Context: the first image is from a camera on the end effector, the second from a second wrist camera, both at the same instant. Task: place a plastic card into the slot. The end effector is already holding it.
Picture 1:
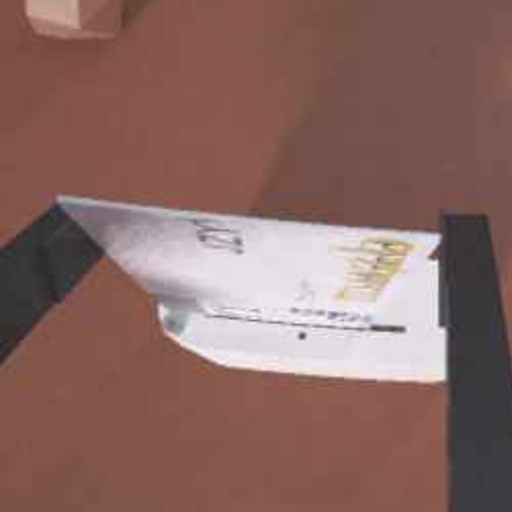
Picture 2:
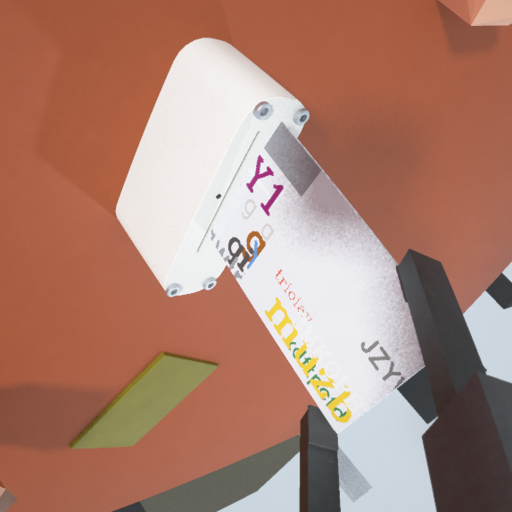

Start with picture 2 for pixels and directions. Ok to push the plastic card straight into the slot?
No. Swing the plastic card's back end 6° to the right and 3° nearer to the camera, pivoting on its leading end. Shift the plastic card 7 mm to the left and 6 mm further from the camera. Then push it straight in.
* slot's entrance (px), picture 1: (303, 322)
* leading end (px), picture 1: (266, 318)
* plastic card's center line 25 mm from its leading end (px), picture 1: (262, 302)
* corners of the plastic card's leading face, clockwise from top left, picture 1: (172, 307), (363, 324), (363, 328), (171, 310)
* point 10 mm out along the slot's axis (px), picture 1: (299, 315)
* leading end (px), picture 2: (242, 182)
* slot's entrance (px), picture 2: (226, 195)
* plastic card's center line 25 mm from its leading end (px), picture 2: (279, 235)
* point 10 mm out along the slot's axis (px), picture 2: (241, 213)
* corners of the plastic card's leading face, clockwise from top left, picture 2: (278, 124), (280, 124), (211, 232), (209, 232)
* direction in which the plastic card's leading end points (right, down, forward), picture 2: [-0.54, -0.78, 0.33]
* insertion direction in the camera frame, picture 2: [-0.60, -0.70, 0.38]
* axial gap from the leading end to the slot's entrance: 4 mm
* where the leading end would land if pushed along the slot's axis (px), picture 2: (235, 174)
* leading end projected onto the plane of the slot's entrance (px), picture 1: (268, 321)
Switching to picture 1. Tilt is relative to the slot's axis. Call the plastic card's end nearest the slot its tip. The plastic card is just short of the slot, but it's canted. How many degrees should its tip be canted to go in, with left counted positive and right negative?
-6°
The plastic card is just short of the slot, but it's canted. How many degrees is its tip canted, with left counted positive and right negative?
+6°
